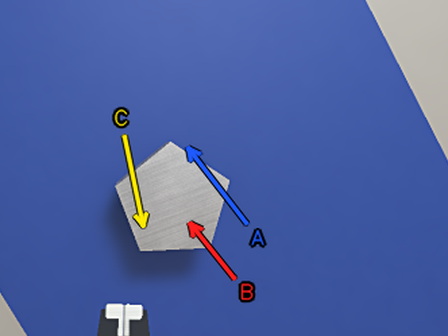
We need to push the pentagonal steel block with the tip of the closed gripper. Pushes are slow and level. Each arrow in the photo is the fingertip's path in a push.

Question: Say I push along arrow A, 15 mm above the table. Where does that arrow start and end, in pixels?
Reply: From [246, 223] to [188, 148]

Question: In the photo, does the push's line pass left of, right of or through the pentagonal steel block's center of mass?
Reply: Right of it

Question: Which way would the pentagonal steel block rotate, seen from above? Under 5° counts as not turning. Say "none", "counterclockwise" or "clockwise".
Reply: counterclockwise
